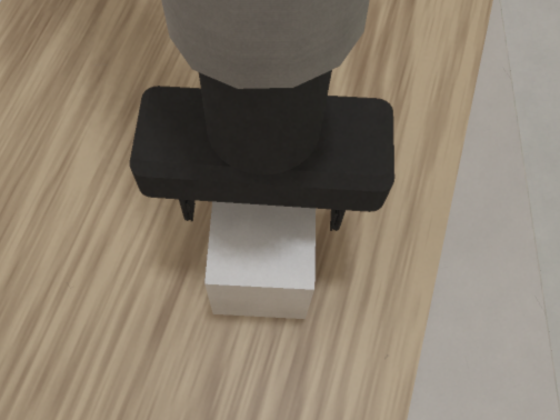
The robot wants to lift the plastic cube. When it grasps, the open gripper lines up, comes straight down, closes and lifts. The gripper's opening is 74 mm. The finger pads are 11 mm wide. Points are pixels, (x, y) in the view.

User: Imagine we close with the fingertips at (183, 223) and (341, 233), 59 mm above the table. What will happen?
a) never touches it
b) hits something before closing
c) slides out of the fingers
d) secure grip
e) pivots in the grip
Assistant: a
